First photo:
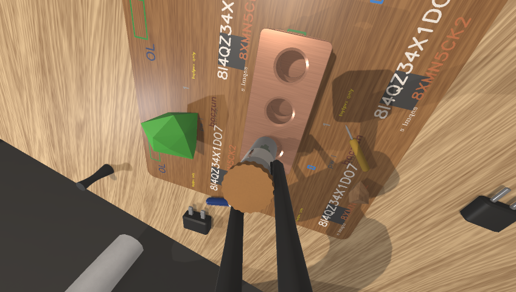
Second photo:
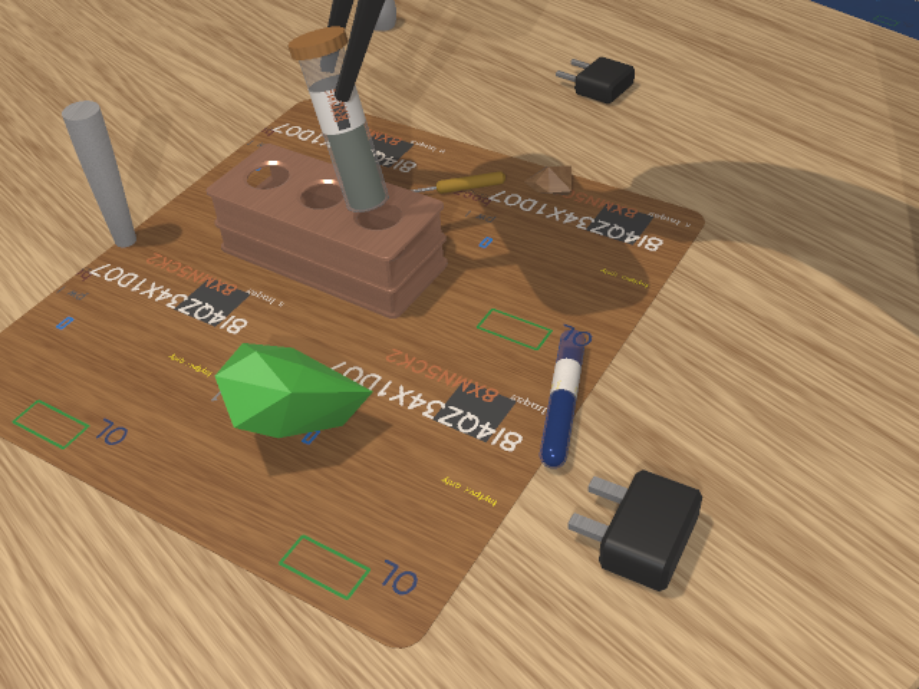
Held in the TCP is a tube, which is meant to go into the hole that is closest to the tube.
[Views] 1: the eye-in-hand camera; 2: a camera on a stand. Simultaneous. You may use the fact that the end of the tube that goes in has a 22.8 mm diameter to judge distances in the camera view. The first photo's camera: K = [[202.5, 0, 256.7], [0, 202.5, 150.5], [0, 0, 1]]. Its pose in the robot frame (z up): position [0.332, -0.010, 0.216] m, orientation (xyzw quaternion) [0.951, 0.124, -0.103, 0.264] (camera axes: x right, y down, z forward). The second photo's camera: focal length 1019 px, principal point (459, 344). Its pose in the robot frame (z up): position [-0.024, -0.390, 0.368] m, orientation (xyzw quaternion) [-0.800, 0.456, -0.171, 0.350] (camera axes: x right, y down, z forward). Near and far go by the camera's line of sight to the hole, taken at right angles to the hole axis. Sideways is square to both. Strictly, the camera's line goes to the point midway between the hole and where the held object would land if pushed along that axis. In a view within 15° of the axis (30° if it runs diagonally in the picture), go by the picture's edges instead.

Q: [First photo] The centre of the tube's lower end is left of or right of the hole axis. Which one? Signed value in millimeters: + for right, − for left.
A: -4

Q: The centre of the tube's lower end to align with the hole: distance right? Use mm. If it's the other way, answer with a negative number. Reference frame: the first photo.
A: 4

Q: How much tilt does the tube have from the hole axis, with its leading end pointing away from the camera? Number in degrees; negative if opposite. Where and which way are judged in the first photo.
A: 16

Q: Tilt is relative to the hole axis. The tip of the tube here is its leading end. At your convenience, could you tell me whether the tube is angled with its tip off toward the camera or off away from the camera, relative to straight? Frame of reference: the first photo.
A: Away

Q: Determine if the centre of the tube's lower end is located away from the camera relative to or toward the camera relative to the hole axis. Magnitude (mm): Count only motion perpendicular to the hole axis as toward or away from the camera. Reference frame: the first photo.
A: 3 mm toward

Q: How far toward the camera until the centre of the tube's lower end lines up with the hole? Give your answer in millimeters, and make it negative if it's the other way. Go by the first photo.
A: -3
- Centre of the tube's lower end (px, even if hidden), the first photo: (265, 148)
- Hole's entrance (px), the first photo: (269, 148)
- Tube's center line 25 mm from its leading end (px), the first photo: (261, 155)
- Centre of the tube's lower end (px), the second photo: (368, 203)
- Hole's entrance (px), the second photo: (379, 214)
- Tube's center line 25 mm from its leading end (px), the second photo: (354, 159)
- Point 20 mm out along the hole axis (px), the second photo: (375, 183)
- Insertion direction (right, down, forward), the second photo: [0.04, 0.72, 0.70]
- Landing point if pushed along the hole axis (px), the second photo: (370, 216)
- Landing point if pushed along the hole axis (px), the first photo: (267, 144)
